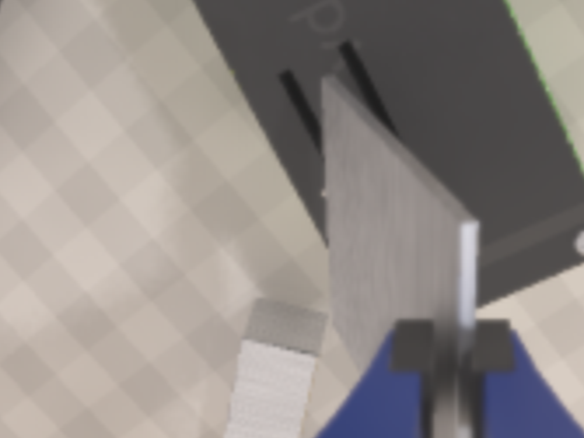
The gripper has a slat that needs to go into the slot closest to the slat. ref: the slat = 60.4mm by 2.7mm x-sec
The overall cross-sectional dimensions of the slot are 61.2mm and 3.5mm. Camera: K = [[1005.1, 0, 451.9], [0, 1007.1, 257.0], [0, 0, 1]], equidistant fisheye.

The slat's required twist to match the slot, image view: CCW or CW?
CCW
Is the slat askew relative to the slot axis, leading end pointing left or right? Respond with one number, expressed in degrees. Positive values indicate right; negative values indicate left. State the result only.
-21
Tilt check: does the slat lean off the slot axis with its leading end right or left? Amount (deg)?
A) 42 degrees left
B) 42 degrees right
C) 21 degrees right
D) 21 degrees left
D
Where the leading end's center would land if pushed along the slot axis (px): (337, 185)
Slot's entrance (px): (344, 185)
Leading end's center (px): (332, 205)
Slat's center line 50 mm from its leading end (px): (405, 311)
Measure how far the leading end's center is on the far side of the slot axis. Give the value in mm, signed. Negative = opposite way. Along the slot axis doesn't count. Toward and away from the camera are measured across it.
0
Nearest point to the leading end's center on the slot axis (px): (338, 205)
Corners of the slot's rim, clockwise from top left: (277, 75), (290, 68), (408, 289), (395, 294)
